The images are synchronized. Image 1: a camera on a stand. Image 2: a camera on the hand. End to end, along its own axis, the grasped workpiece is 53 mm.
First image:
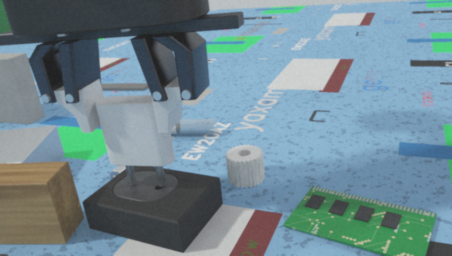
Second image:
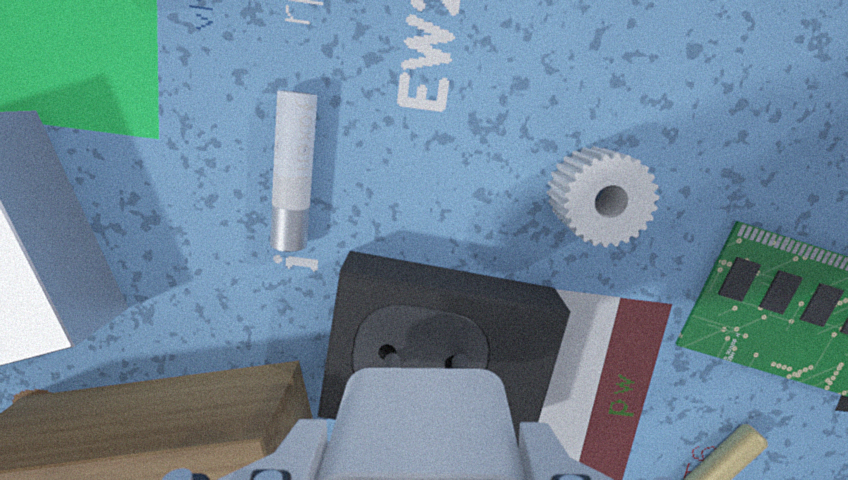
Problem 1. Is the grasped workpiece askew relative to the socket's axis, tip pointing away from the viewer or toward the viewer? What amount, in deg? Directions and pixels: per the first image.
Toward, 1°

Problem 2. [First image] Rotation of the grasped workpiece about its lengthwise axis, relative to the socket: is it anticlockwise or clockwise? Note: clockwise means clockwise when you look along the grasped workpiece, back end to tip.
Anticlockwise

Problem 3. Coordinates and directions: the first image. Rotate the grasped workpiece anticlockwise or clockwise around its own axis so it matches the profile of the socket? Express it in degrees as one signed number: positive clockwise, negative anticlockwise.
11

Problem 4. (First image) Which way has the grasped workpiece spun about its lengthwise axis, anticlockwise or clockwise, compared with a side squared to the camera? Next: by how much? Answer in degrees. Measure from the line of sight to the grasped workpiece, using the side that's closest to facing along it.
Clockwise, 31°

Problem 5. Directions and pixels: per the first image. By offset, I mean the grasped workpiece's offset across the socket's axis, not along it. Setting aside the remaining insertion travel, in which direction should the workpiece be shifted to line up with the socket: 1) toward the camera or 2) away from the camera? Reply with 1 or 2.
2
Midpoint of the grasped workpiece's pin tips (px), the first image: (147,184)
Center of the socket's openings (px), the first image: (145,184)
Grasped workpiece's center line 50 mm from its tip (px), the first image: (130,105)
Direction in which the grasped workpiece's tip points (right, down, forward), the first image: [0.12, 0.91, 0.39]
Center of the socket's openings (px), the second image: (420,358)
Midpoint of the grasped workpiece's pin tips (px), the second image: (426,359)
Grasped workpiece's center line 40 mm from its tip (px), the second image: (422,456)
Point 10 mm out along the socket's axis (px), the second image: (420,377)
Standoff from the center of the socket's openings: 0 mm
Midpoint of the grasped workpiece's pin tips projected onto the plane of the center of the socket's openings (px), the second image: (426,359)
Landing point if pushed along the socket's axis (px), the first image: (148,185)
